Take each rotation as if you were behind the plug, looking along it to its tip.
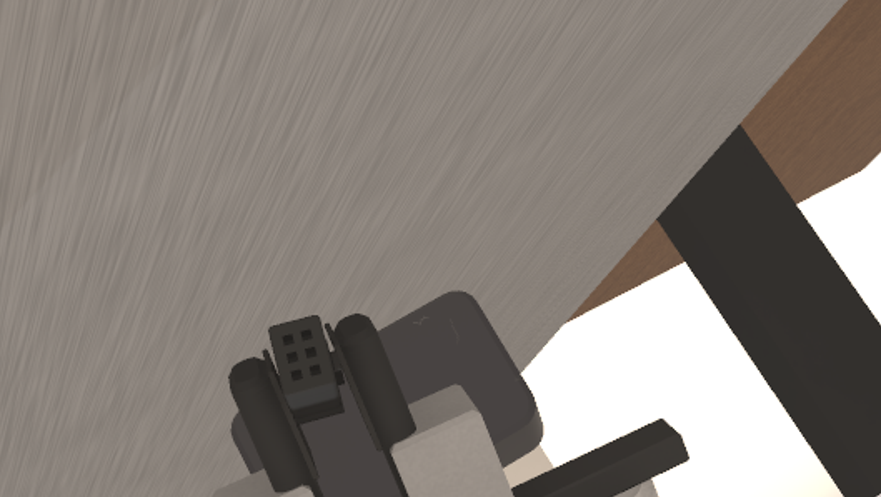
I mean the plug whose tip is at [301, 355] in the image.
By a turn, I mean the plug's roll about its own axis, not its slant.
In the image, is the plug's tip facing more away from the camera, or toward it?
toward
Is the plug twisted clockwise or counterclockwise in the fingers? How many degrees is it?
counterclockwise, 8°
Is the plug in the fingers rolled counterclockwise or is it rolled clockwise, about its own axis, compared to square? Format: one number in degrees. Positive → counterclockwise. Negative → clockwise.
8
